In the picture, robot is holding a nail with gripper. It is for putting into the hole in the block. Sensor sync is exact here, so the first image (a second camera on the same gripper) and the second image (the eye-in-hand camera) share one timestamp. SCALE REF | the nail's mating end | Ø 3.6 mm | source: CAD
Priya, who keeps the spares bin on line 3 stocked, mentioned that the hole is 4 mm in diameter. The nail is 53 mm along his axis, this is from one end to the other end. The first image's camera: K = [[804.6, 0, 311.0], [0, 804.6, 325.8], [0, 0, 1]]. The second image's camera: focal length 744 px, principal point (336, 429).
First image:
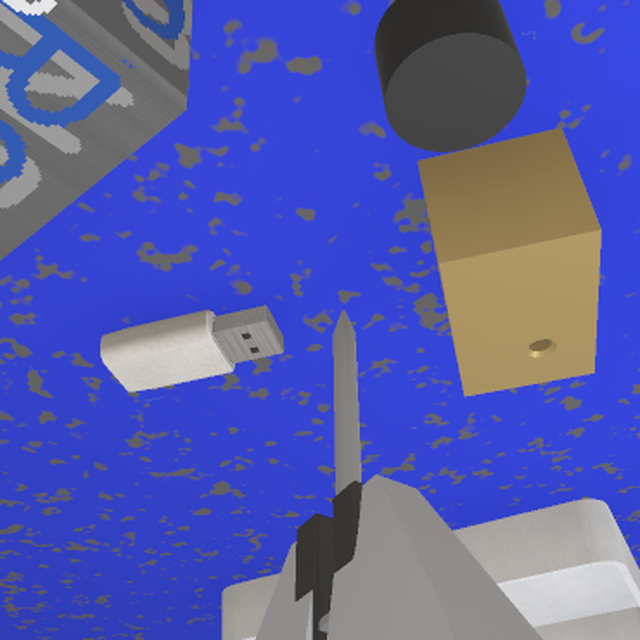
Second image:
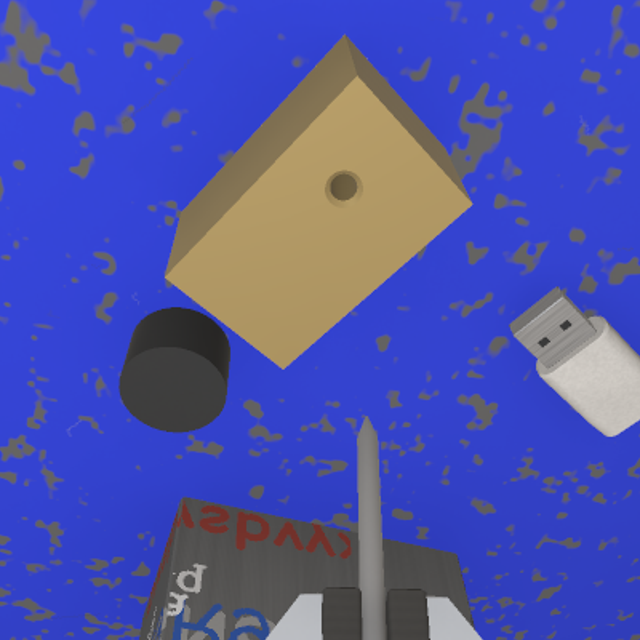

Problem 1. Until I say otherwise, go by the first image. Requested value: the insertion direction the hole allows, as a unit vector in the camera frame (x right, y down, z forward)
[-0.06, -0.79, 0.61]
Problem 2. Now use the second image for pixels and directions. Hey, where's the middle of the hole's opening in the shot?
(344, 189)
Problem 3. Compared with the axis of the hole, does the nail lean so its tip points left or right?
right
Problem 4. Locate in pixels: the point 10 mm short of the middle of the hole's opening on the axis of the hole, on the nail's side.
(348, 218)
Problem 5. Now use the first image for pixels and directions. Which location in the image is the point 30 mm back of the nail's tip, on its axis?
(348, 465)
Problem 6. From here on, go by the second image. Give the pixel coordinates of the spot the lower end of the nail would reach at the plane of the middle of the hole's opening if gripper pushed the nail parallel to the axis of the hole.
(365, 408)
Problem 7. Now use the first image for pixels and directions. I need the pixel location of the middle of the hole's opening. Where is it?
(541, 348)
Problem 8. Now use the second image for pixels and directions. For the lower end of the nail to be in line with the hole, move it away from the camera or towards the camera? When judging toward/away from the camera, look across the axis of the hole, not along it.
towards
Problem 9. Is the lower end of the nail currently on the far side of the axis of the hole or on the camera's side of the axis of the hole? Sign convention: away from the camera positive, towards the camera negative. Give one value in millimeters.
40.4
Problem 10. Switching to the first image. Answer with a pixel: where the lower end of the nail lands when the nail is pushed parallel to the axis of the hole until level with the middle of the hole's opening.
(342, 299)
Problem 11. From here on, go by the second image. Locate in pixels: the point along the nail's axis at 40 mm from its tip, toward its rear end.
(372, 620)
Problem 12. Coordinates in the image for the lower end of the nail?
(366, 417)
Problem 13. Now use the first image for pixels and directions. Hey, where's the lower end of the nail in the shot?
(343, 311)
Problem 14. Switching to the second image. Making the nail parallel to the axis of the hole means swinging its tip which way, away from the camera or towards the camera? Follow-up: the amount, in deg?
away, 5.8°
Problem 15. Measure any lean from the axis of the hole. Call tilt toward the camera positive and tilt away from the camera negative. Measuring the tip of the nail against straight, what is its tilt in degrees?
+5.8°
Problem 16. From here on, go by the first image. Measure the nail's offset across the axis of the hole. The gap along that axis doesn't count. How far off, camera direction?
25.2 mm too close to the camera.
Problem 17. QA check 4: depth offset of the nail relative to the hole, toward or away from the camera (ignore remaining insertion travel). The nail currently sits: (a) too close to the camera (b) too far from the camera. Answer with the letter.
a
